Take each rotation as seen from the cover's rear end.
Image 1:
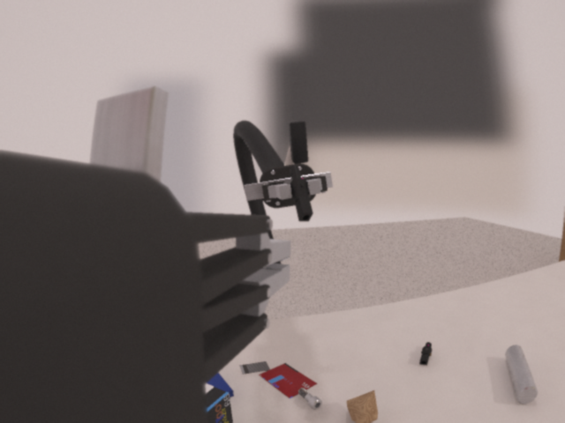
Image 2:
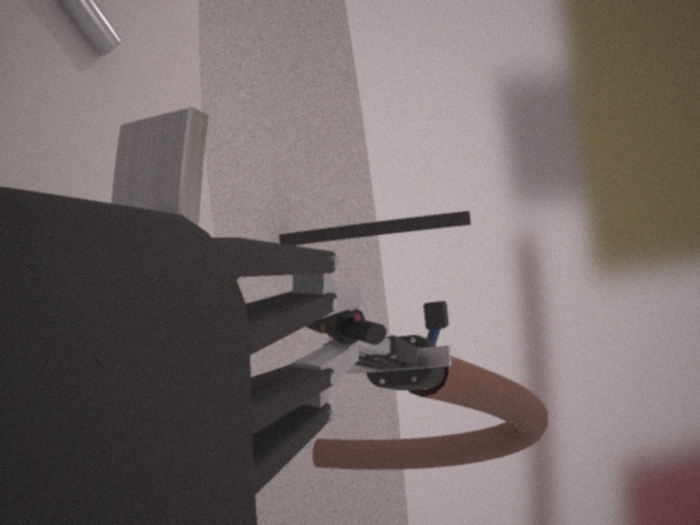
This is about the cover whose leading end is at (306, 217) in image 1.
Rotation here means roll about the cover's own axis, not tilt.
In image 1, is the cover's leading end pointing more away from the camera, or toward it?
toward
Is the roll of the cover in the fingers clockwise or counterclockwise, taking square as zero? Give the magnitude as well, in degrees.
18 degrees counterclockwise
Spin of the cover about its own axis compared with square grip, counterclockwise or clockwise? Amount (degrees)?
18 degrees counterclockwise
